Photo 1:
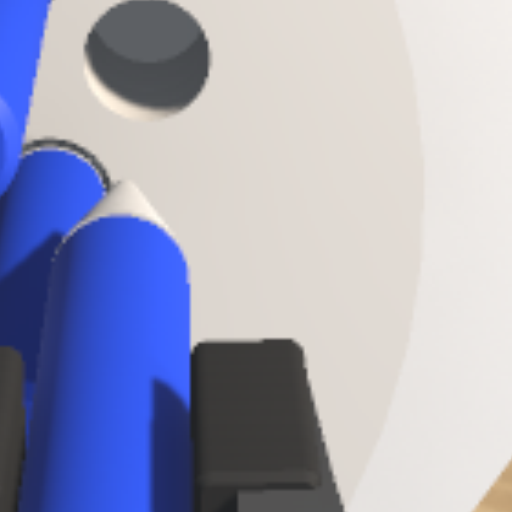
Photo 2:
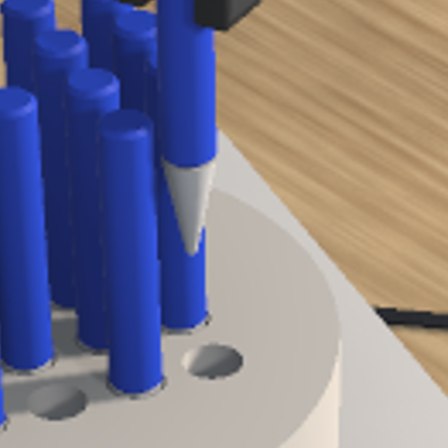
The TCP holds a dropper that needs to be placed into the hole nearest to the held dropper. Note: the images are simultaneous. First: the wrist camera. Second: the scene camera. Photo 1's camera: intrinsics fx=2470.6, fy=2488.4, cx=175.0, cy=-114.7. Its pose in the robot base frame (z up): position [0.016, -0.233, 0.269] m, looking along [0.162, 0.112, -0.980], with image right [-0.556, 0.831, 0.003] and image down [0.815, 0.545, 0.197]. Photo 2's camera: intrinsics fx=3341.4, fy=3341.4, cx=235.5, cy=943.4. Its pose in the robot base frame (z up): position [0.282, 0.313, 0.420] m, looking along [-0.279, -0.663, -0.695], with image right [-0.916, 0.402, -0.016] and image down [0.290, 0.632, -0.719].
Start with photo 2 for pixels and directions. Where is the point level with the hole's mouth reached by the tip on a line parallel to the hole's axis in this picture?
[194, 369]
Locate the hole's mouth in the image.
[213, 361]
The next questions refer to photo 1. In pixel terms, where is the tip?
[124, 191]
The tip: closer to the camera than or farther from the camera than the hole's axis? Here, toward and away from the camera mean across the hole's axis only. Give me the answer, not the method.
farther
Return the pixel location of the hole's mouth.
[146, 59]
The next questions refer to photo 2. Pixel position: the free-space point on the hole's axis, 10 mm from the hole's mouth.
[211, 318]
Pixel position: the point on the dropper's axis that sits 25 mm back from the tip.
[188, 136]
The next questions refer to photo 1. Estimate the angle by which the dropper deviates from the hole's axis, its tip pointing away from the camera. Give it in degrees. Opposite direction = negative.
0
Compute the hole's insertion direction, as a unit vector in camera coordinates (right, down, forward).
[0.00, -0.20, 0.98]
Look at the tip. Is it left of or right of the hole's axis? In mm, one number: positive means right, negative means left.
-1.4
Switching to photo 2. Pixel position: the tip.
[191, 251]
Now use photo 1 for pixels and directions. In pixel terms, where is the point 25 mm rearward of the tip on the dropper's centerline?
[118, 297]
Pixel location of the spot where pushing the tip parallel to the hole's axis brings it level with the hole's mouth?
[129, 101]
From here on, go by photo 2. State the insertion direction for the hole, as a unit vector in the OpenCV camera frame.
[0.02, 0.72, 0.70]
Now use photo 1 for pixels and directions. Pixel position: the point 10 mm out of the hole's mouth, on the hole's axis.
[145, 88]
